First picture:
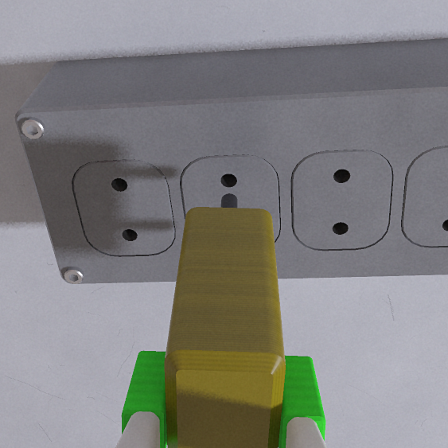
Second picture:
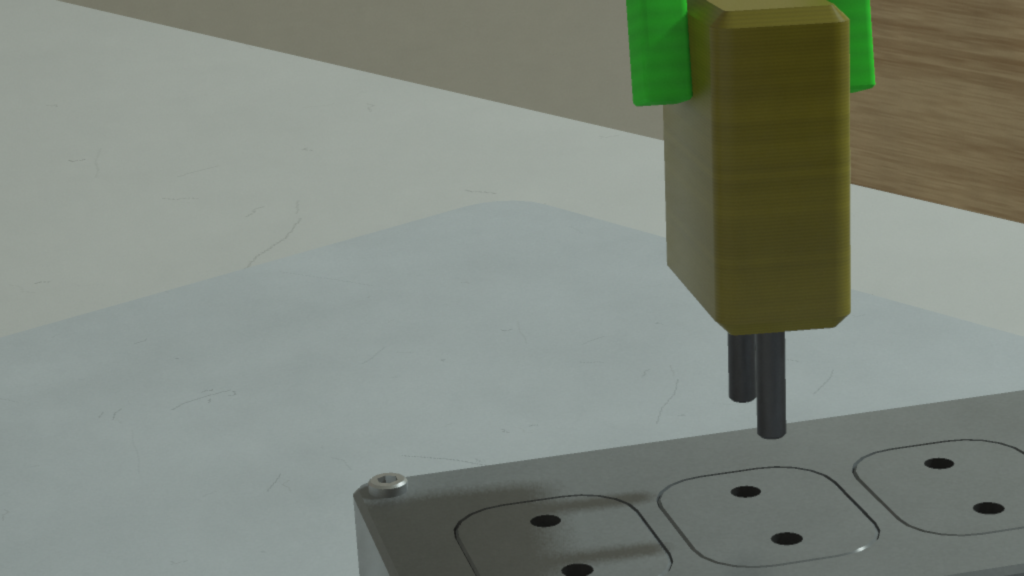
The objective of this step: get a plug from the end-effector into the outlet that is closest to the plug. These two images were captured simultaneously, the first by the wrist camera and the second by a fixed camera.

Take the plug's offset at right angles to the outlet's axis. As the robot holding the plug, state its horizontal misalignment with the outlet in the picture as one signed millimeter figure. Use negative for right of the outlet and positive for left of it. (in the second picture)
+1 mm

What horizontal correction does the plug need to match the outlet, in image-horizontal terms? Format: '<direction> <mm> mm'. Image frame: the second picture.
right 1 mm

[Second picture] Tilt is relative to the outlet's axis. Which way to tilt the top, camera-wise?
Toward the camera.

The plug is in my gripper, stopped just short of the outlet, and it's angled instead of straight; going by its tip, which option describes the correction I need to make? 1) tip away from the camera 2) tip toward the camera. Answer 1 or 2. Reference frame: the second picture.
1

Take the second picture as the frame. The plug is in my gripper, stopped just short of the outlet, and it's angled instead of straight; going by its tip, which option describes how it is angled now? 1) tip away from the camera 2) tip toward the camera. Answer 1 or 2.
2

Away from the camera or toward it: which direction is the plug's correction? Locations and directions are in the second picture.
Toward the camera.
